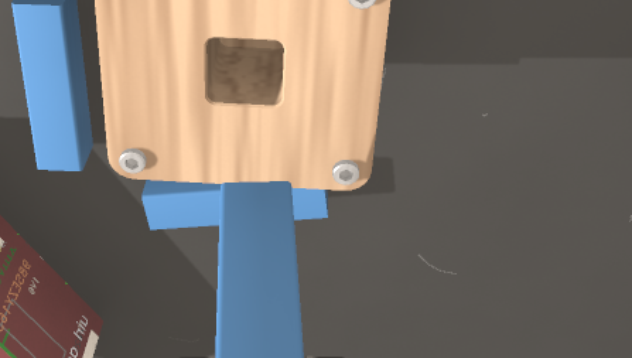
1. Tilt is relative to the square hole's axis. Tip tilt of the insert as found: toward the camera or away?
As found, the tip is tilted 6° toward the camera.

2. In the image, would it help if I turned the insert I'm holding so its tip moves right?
Yes

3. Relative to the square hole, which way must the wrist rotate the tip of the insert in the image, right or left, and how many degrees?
Right, 5 degrees

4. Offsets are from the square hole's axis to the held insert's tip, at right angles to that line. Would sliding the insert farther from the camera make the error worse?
Yes

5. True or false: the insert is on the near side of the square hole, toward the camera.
False

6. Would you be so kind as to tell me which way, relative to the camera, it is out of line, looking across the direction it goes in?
Away from the camera

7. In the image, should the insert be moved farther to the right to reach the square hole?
No
